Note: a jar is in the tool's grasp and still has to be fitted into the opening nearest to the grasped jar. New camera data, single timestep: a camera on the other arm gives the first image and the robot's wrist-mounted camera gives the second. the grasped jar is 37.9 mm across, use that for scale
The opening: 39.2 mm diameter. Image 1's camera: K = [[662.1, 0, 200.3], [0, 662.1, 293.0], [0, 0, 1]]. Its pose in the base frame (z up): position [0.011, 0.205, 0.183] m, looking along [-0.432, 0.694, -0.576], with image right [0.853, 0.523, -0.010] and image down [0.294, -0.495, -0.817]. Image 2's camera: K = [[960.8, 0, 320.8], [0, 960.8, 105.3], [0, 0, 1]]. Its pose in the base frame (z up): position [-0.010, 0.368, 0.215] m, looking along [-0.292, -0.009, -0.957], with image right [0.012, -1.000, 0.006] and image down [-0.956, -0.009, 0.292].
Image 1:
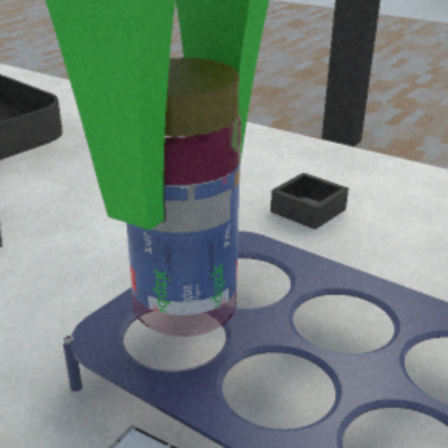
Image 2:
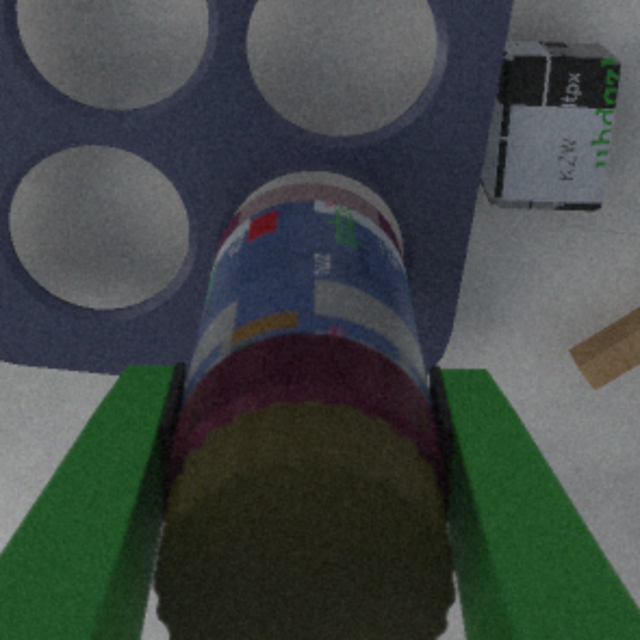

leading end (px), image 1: [185, 307]
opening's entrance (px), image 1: [174, 333]
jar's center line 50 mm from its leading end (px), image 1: [181, 184]
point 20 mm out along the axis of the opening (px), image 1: [172, 290]
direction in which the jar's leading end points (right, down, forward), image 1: [0.01, 0.82, 0.58]
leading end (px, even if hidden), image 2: [309, 265]
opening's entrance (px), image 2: [314, 256]
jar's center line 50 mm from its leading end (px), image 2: [307, 412]
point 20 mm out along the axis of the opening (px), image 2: [313, 301]
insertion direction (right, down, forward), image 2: [-0.01, -0.29, 0.96]
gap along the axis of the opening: 13.3 mm
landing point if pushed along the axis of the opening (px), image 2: [309, 238]
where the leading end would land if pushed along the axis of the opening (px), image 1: [185, 335]
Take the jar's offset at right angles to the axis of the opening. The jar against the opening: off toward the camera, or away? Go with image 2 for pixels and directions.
toward the camera
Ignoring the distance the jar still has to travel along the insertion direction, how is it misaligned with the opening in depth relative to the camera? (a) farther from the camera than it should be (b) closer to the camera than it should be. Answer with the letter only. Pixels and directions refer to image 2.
b
